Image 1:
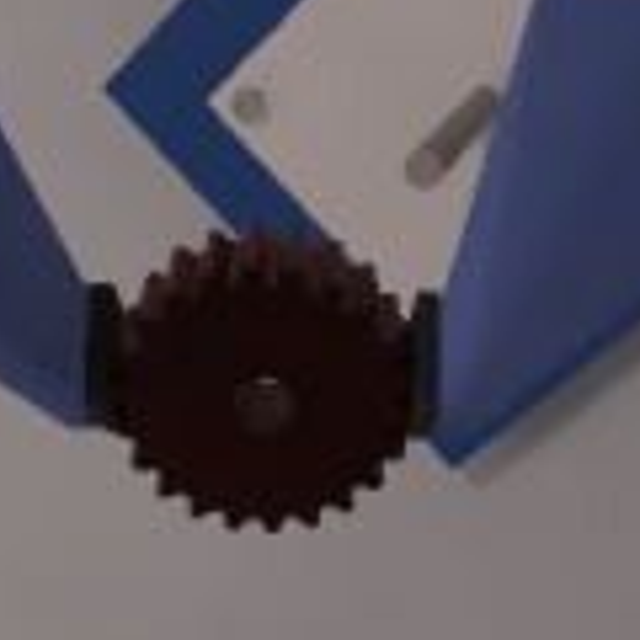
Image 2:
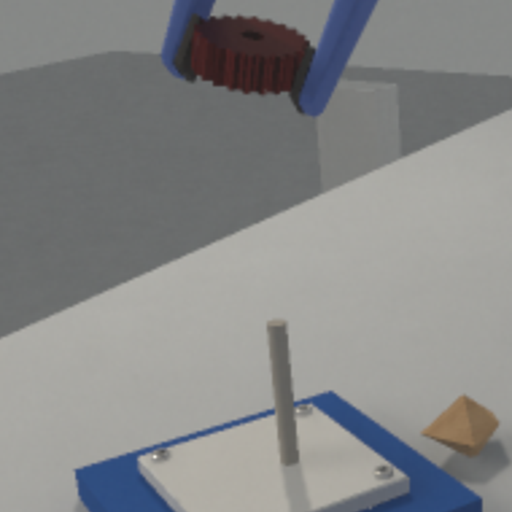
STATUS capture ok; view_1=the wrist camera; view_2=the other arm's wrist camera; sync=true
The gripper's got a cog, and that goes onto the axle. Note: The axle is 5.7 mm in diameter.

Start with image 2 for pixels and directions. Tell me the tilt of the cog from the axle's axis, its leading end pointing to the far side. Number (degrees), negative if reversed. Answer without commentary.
13

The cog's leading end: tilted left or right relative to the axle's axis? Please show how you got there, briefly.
Leading end at (248, 72)
10 mm back along its center line: (252, 37)
If it were straight, that would be at (245, 34)
The difference has a component of 7.1 px right
At about 3.86 px/mm, that's 7.1 / 3.86 = 1.8 mm
Its tail end leans asin(1.8 / 10) = 10° that way, so its leading end points left
=> Left

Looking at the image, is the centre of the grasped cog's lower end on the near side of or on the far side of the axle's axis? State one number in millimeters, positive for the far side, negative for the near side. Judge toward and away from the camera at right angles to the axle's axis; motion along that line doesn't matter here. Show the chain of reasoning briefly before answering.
Image 2: leading end at (248, 72), axle at (276, 322)
Image 1: leading end at (266, 357), axle at (423, 169)
Let g be the gap along the axis, d the offset away from image 2's camera, and s the offset to the right in image 2
s ≈ -0.9 mm
In image 2 it looks 67.7 mm out along the axis: 0.93 g + 0.37 d = 67.7
In image 1 it looks 1.3 mm across the axis (right is positive): -0.88 d + 0.47 s = 1.3
Solving: g = 73.6 mm, d = -2.0 mm
=> -2.0

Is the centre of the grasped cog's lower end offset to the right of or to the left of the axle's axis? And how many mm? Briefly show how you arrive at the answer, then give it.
Leading end at (248, 72), axle at (276, 322)
Gap along the axis ≈ 73.6 mm
Pushed straight on, it lands at (273, 325)
Its miss has a component of 3.2 px left
Scale that way ≈ 3.52 px/mm
Offset = 3.2 / 3.52 = 0.9 mm
=> 0.9 mm left
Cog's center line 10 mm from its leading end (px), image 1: (262, 405)
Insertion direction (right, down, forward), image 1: [0.28, -0.45, 0.85]
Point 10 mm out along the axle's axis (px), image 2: (273, 290)
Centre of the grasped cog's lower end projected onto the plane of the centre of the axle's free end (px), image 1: (421, 184)
